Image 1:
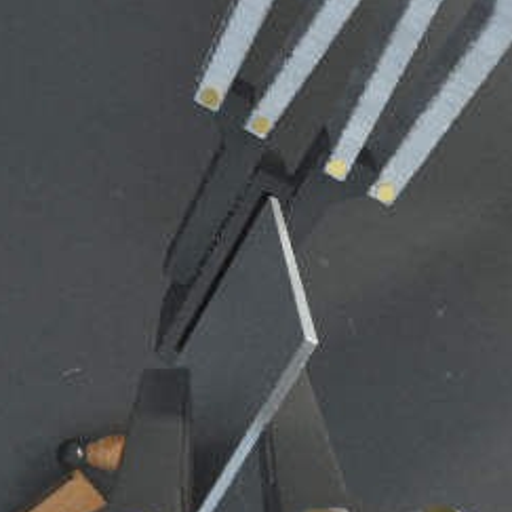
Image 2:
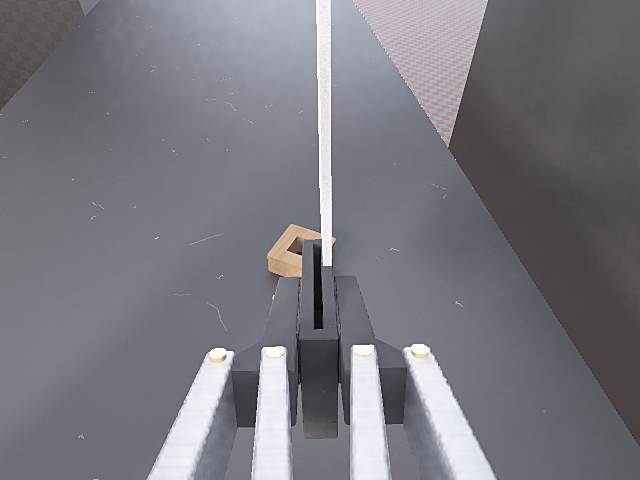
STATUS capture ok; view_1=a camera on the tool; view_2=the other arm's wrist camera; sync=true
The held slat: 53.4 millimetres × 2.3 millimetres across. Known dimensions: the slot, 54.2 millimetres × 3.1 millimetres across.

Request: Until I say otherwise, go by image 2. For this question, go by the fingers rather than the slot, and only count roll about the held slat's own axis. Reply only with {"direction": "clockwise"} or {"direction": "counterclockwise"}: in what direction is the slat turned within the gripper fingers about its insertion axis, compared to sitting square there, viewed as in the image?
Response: {"direction": "clockwise"}

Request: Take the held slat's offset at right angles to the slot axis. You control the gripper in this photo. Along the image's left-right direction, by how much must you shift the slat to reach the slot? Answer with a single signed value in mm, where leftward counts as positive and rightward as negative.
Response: +2.7 mm

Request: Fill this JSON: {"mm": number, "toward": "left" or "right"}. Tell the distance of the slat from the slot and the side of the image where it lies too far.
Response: {"mm": 2.7, "toward": "right"}

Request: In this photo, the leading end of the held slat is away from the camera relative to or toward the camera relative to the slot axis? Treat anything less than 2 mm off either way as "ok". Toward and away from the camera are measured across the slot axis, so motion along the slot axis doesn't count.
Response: toward

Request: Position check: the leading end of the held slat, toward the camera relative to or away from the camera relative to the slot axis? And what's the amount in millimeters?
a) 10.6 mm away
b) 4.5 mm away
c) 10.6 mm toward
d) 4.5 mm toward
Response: d
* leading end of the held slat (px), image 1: [222, 288]
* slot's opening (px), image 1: [222, 275]
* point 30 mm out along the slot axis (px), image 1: [223, 315]
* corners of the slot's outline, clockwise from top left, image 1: [263, 189], [274, 194], [182, 355], [173, 350]
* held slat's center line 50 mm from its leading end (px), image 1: [225, 375]
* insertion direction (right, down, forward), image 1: [-0.03, -0.36, 0.93]
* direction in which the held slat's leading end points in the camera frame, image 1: [-0.04, -0.36, 0.93]
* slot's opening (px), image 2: [317, 279]
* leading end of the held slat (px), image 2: [324, 222]
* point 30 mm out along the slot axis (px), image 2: [316, 202]
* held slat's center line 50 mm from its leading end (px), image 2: [322, 53]
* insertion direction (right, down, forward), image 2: [0.01, 0.88, 0.47]
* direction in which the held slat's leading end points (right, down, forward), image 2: [0.02, 0.88, 0.47]
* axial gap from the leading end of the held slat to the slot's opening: 24.6 mm
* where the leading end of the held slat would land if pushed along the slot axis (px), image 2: [325, 286]
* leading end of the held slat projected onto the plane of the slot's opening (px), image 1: [221, 257]
